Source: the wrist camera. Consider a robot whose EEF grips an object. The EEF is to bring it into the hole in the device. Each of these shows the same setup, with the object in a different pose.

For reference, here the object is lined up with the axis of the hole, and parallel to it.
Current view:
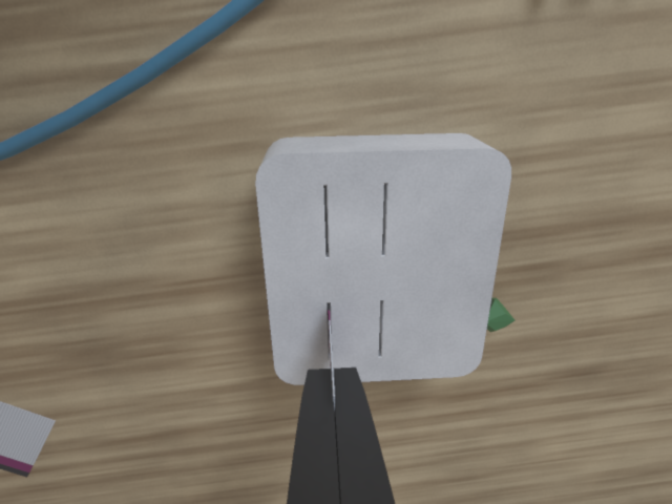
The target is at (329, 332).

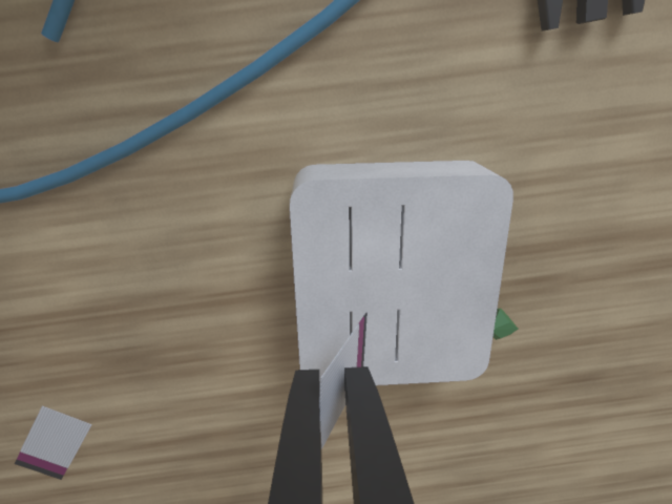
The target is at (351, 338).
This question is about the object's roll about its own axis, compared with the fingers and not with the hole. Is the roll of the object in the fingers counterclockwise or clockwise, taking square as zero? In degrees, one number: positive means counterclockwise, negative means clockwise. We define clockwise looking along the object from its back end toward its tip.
-4
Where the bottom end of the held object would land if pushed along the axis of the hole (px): (360, 321)

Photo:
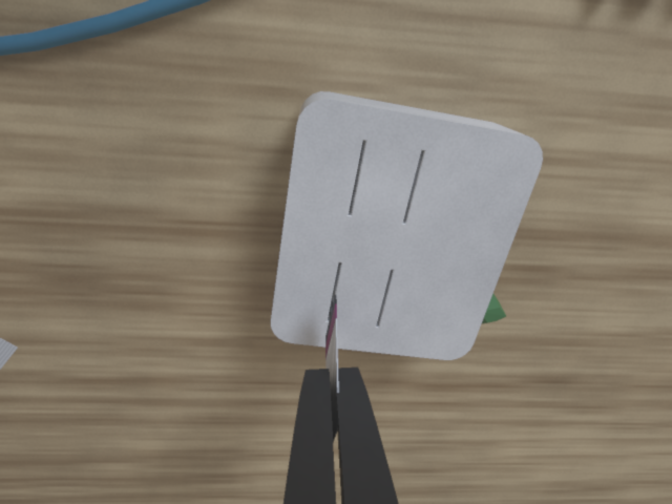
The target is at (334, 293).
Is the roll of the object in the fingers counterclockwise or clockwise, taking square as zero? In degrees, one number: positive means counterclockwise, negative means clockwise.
-8
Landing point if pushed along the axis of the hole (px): (330, 306)

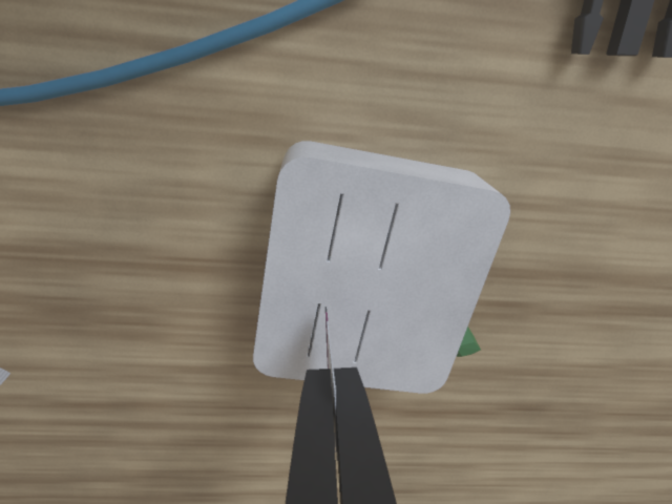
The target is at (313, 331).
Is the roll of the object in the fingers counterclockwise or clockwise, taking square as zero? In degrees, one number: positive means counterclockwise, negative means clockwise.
0
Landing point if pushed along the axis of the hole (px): (326, 325)

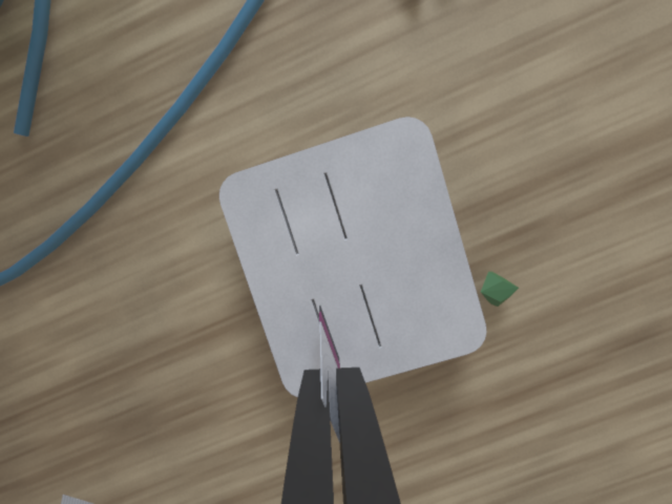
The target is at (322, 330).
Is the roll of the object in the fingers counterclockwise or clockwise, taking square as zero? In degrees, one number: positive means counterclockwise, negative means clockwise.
+15
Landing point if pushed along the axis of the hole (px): (330, 328)

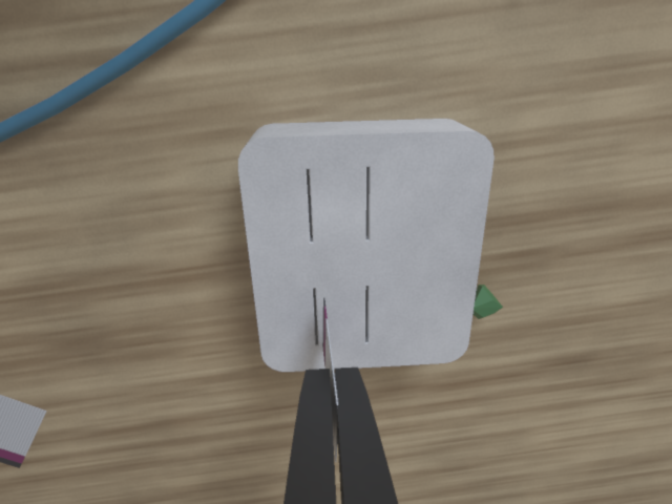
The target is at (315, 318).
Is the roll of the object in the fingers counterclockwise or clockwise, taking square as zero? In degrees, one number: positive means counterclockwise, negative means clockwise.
-2
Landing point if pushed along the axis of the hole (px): (323, 317)

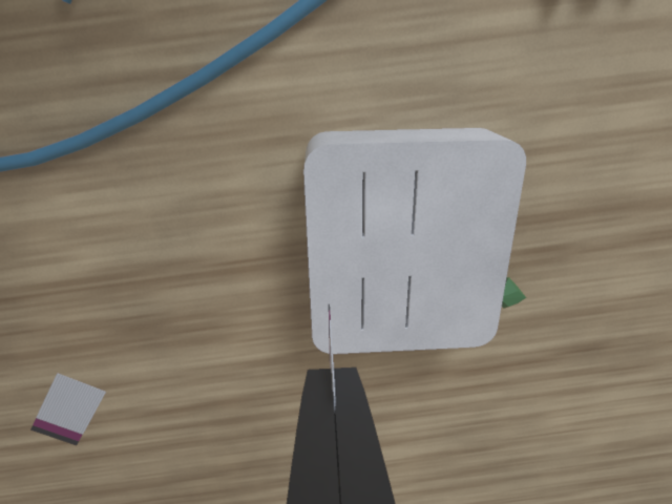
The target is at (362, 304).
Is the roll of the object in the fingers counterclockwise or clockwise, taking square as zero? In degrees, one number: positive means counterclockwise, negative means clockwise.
-1
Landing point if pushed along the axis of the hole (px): (327, 303)

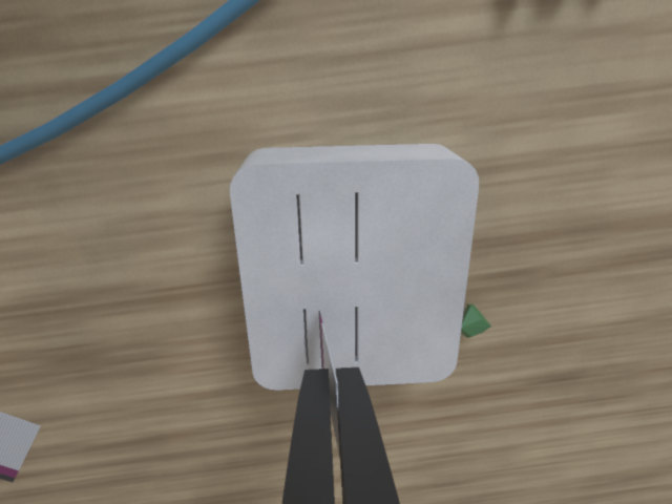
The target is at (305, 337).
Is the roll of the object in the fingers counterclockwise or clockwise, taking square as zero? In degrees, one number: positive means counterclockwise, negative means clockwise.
+1
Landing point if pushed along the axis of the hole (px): (320, 336)
